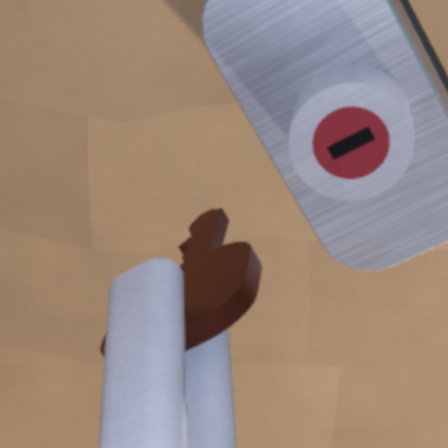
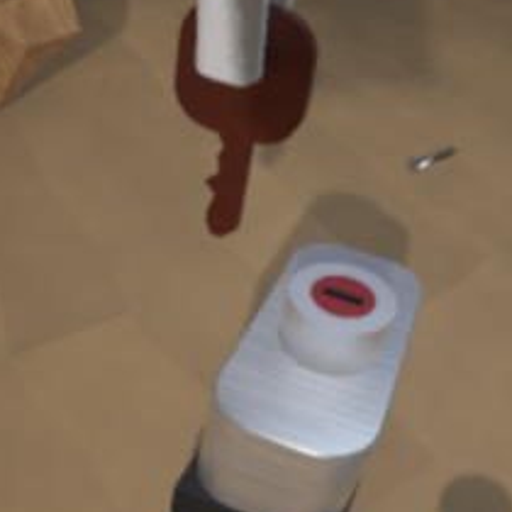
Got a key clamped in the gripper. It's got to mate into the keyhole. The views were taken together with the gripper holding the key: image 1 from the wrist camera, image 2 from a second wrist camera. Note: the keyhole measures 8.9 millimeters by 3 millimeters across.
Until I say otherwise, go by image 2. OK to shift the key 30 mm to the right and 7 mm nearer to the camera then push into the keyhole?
Yes. It's already straight, so go ahead.
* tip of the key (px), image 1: [208, 217]
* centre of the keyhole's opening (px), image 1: [350, 143]
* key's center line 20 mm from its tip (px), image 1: [195, 259]
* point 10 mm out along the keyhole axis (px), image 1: [351, 161]
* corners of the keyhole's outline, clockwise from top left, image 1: [326, 147], [368, 125], [375, 139], [333, 160]
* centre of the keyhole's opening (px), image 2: [343, 296]
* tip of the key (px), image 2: [217, 232]
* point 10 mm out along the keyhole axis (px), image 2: [354, 259]
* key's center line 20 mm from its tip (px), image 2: [230, 153]
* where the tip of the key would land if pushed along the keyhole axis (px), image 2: [215, 249]
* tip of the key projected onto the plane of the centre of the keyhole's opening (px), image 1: [211, 208]
